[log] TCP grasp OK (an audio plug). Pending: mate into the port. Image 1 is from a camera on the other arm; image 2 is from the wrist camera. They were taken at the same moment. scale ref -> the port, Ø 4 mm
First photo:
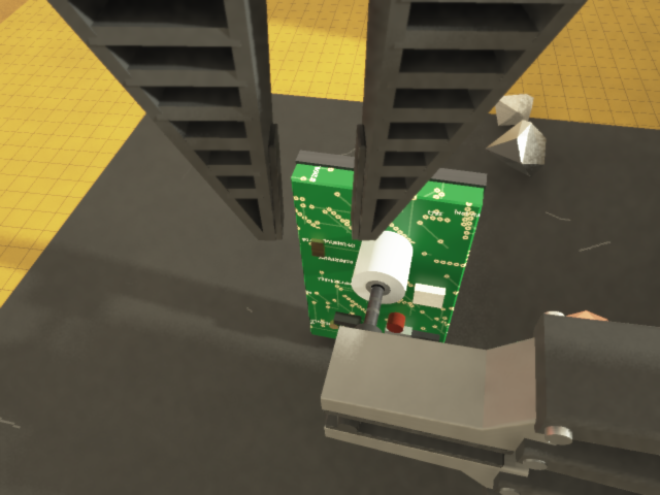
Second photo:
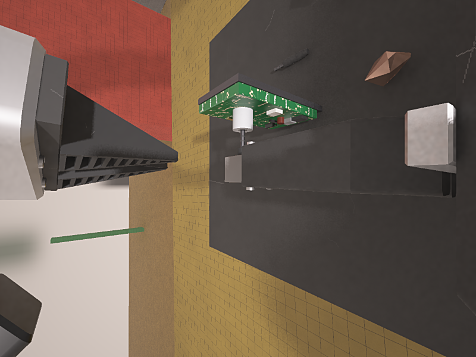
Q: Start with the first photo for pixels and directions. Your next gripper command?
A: It's lined up and straight, so slide it straight in.
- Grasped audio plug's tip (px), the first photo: [377, 288]
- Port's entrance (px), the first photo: [377, 288]
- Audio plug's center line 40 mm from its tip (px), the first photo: [347, 426]
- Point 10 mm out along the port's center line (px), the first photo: [371, 317]
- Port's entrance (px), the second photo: [242, 130]
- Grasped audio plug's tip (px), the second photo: [242, 130]
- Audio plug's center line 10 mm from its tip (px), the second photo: [242, 143]
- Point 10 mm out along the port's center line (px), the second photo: [242, 143]
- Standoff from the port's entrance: 0.2 mm
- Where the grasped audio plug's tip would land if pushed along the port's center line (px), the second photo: [242, 130]
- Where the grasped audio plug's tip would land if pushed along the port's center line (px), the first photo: [377, 288]
